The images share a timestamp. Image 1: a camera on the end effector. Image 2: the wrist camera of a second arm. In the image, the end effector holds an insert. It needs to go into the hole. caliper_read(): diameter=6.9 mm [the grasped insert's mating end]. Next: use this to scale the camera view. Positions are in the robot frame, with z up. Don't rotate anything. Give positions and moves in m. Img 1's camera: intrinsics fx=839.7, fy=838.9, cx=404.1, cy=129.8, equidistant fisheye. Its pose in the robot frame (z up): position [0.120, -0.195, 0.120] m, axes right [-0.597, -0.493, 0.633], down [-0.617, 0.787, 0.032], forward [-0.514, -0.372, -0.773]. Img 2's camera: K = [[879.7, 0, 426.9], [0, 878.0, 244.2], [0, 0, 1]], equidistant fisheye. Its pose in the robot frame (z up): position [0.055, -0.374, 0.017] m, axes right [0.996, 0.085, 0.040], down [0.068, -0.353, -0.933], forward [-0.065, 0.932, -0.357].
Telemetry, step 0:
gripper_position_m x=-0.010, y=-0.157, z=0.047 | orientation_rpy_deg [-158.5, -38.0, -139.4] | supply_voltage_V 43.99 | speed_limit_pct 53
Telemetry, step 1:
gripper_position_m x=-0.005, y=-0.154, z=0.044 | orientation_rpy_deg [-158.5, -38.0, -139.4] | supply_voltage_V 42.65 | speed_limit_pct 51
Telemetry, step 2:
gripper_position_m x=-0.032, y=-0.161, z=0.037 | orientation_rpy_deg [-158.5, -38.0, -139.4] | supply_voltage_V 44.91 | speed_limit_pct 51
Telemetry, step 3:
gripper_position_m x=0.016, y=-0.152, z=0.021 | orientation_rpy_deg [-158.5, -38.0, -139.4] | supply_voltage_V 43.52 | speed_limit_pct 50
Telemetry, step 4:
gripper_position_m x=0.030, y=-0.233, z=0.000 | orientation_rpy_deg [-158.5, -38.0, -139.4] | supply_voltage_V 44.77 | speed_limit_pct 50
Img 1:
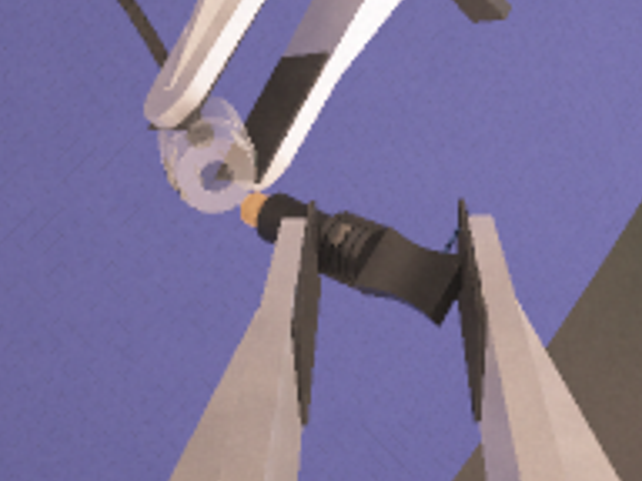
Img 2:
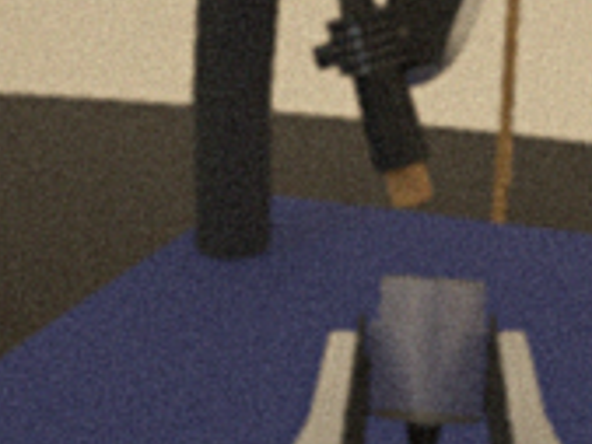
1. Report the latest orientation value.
[-158.5, -38.0, -139.4]
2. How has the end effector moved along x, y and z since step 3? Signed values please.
x=0.014, y=-0.081, z=-0.021
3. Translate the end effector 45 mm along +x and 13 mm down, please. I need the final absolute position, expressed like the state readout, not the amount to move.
x=0.075, y=-0.233, z=-0.013
